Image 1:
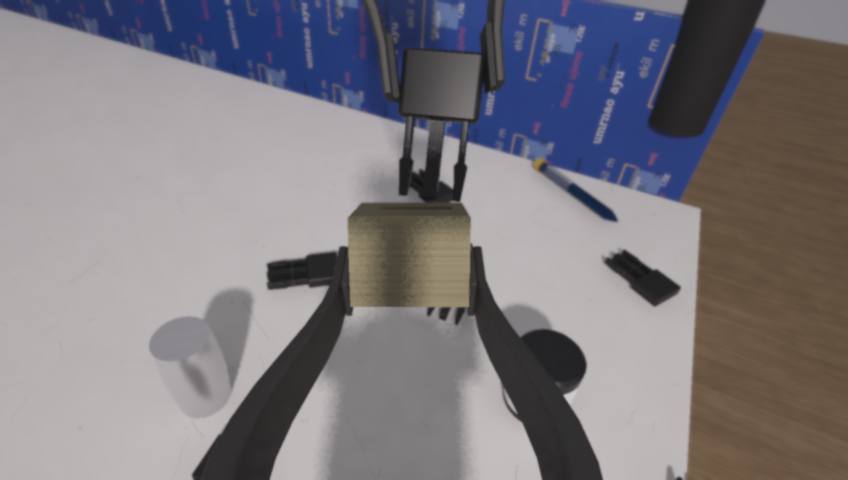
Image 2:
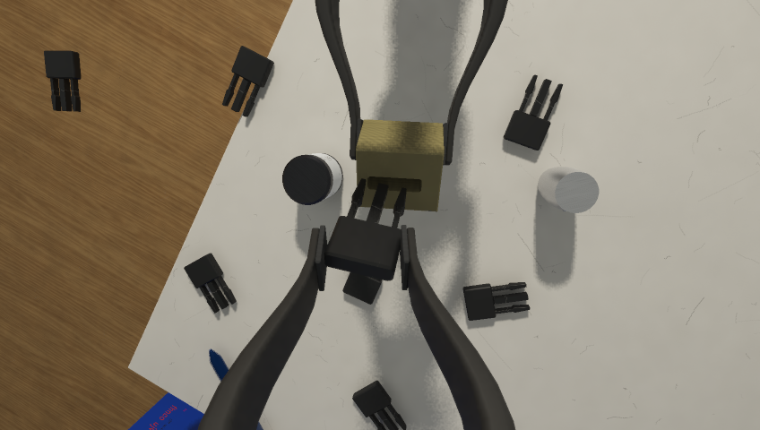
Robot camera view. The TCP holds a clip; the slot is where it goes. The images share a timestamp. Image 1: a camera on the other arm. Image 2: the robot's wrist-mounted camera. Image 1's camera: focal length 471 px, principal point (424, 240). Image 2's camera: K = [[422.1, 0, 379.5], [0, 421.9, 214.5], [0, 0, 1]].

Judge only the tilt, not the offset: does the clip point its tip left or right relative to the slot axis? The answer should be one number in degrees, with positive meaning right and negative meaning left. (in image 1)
-5.9

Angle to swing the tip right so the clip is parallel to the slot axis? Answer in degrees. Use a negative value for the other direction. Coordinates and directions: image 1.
5.9
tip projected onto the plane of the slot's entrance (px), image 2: (383, 184)
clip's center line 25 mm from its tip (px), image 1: (437, 129)
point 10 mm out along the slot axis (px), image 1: (415, 181)
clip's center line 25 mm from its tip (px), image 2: (372, 222)

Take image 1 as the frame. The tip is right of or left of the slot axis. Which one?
right

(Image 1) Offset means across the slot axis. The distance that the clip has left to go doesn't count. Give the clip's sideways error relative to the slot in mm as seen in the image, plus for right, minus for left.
+5.3 mm
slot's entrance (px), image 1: (415, 207)

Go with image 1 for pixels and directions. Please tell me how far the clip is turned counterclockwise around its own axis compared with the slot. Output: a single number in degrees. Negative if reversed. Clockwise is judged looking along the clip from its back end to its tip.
-7.4
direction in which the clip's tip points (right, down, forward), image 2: [0.20, -0.66, 0.72]

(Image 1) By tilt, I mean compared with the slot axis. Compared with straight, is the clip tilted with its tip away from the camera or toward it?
It's tilted with its tip toward the camera.
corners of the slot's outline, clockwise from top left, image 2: (367, 176), (422, 179), (421, 192), (367, 189)
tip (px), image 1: (429, 198)

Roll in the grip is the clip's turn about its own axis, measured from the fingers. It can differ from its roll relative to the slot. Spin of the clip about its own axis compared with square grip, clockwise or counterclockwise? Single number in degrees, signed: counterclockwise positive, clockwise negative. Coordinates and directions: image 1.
-6.9
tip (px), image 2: (383, 188)
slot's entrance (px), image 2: (394, 184)

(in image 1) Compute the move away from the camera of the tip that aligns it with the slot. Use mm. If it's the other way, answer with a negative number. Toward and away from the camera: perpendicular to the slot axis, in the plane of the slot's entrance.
-0.2
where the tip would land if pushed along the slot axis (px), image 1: (429, 207)
